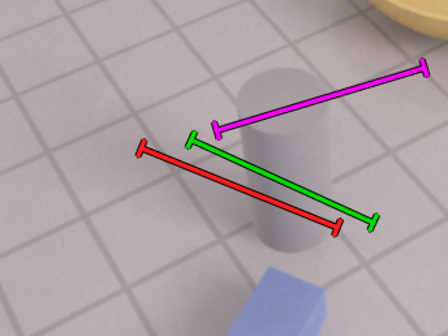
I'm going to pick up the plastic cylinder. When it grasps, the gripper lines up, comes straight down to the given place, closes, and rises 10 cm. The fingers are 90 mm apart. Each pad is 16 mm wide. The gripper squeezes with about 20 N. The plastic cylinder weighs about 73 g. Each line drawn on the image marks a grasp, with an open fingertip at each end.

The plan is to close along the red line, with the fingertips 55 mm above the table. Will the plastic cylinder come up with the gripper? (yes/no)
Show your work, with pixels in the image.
Open fingertips: [141, 148] and [337, 227]
Way in: clear.
Between the pads: nothing. They close 3 mm to the side of it.
Answer: no
